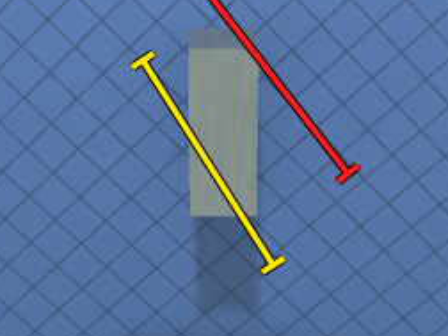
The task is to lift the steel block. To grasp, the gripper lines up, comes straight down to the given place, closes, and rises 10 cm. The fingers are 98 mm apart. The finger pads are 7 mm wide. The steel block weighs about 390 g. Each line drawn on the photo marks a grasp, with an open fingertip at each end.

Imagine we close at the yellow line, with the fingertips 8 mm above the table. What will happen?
It slips out as the fingers close.
